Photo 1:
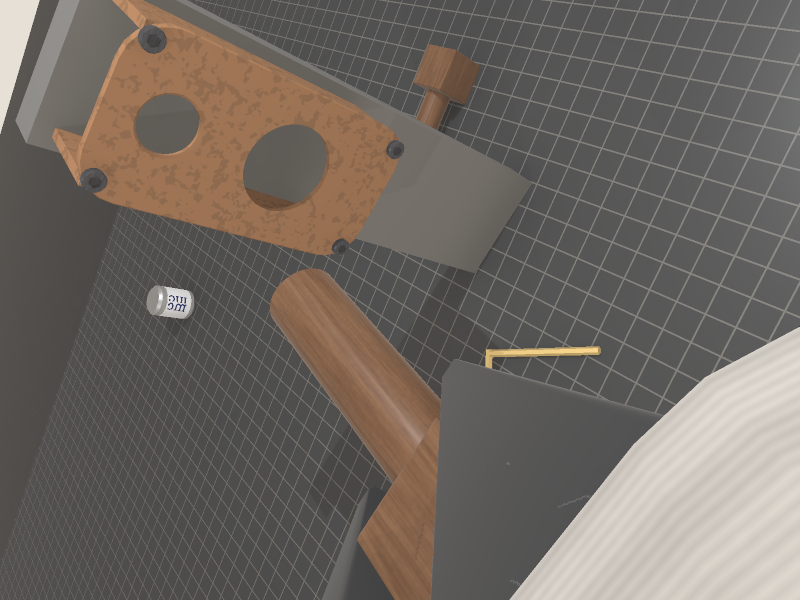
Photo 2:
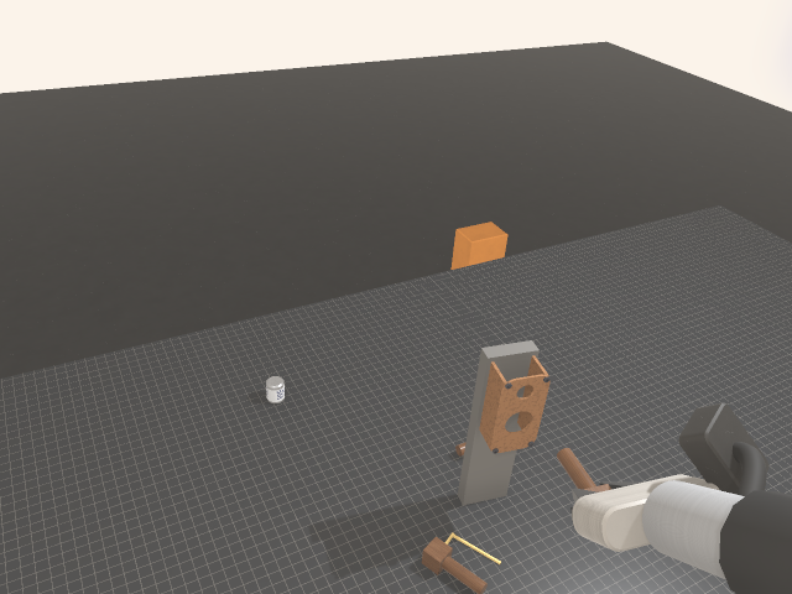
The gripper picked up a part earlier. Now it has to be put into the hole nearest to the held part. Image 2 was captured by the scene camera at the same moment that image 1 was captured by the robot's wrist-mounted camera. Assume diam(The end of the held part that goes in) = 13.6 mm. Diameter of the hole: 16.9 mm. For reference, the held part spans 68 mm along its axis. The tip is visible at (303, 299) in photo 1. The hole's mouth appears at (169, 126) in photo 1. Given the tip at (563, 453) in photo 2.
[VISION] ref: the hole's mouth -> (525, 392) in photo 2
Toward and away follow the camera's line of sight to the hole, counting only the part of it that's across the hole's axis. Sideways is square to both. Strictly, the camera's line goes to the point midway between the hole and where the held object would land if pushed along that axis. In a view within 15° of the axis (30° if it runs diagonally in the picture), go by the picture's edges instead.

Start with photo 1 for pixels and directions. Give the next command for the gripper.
It's lined up and straight, so guide it straight in.
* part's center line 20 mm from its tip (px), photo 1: (355, 363)
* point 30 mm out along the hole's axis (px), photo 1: (212, 178)
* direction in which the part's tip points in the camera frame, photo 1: [-0.54, -0.55, 0.64]
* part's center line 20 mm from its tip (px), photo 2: (575, 471)
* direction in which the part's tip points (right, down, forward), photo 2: [-0.31, -0.55, 0.78]
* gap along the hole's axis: 7.8 cm
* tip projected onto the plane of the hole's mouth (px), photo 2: (524, 392)
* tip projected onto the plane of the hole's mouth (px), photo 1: (167, 131)
